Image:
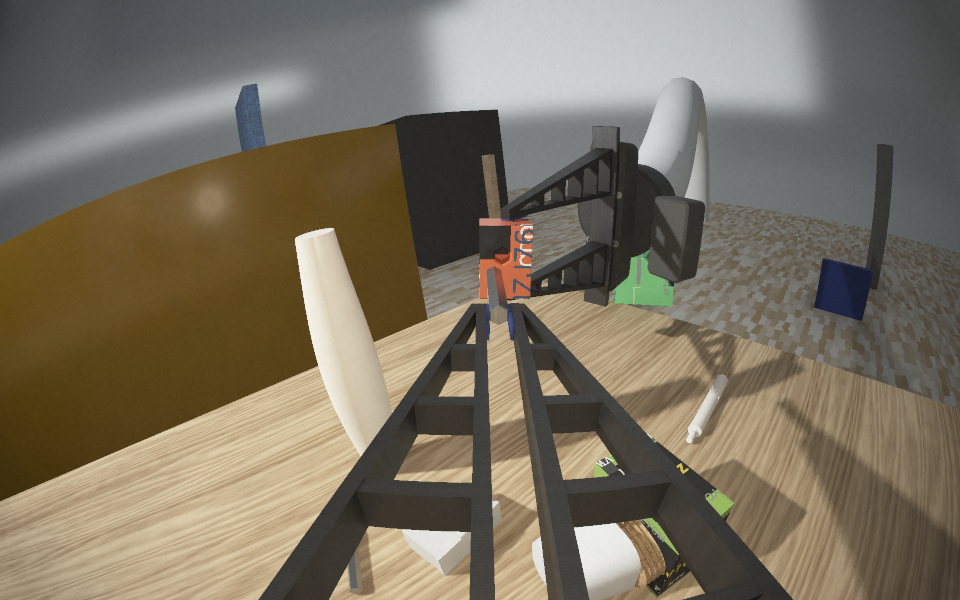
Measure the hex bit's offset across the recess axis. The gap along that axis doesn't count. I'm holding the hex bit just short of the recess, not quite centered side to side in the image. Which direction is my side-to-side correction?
Rightward.

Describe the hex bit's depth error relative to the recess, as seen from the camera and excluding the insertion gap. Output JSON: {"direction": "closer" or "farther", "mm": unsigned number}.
{"direction": "farther", "mm": 1.6}

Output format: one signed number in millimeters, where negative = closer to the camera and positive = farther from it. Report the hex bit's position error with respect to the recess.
1.6

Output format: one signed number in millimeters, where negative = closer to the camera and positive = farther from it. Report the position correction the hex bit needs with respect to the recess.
-1.6
